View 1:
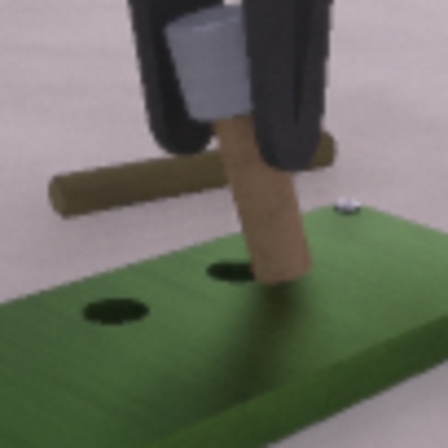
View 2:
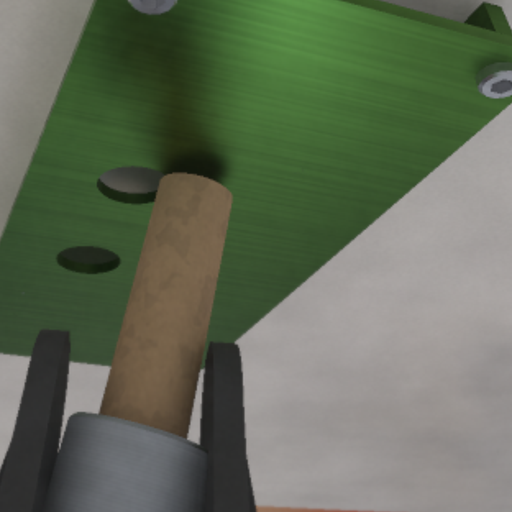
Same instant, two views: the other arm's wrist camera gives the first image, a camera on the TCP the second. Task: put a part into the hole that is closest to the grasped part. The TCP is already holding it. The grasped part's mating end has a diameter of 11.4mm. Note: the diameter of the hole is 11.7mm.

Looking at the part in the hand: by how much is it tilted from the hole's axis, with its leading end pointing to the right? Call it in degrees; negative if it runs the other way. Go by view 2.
12.3
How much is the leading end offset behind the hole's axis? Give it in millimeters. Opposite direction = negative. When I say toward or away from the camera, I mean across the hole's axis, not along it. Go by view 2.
-1.7
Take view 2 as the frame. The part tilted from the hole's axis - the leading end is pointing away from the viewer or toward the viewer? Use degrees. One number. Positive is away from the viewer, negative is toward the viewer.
-6.1
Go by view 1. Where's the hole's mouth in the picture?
[236, 271]
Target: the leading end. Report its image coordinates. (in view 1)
[284, 270]
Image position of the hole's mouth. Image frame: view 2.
[134, 185]
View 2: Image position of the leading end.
[196, 190]
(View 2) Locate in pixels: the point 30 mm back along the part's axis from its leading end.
[144, 419]
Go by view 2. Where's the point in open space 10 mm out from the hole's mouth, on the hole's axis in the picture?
[130, 249]
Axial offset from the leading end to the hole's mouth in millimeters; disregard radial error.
1.5 mm
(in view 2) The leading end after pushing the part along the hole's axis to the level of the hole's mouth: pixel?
[196, 181]
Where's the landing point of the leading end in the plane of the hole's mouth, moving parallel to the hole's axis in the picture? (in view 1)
[284, 277]
